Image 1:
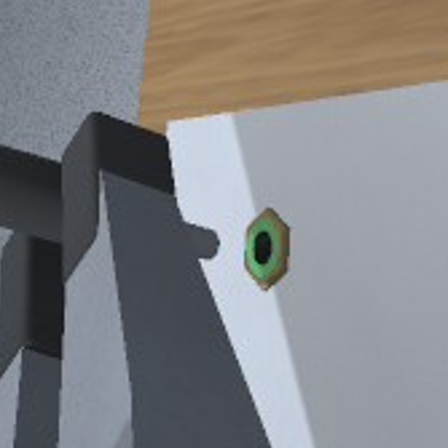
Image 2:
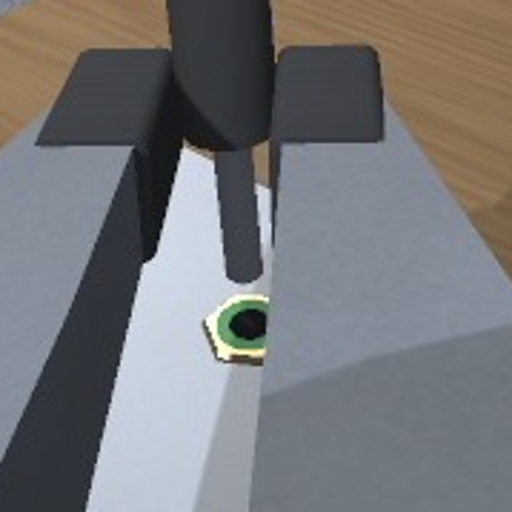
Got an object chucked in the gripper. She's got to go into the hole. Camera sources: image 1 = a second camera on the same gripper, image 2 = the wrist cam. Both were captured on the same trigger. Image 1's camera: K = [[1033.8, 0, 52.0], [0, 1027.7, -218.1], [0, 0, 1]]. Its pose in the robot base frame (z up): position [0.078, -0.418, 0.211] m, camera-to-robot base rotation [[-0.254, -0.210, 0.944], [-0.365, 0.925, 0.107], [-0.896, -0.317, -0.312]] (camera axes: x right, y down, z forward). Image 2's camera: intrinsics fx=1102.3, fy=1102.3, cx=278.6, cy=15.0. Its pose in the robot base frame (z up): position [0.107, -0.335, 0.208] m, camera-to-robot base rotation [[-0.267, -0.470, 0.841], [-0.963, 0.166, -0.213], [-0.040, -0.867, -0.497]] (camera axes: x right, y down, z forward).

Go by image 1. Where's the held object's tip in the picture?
[214, 246]
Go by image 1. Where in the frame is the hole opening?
[262, 247]
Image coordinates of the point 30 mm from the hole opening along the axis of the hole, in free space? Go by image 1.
[74, 208]
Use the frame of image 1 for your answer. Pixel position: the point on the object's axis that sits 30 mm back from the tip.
[13, 189]
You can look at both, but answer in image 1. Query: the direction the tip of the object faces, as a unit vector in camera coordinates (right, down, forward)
[0.92, 0.34, 0.20]
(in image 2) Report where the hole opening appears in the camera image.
[250, 324]
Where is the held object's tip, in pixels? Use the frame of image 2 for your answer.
[244, 276]
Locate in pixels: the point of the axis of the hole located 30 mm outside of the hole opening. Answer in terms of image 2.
[233, 99]
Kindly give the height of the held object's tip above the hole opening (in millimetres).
9 mm
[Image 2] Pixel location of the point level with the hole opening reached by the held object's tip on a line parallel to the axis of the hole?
[249, 334]
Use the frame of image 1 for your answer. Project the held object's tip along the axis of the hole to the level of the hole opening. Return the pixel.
[265, 256]
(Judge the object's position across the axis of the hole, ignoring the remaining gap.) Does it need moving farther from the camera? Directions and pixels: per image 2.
Yes.
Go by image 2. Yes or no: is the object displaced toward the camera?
Yes
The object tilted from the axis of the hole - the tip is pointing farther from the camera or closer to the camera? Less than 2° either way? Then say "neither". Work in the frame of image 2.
Closer
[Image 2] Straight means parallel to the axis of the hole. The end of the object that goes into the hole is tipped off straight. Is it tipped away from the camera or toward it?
toward
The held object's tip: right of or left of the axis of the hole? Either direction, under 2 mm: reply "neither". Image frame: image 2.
neither
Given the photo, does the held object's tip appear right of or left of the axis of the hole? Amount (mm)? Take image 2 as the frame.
0 mm
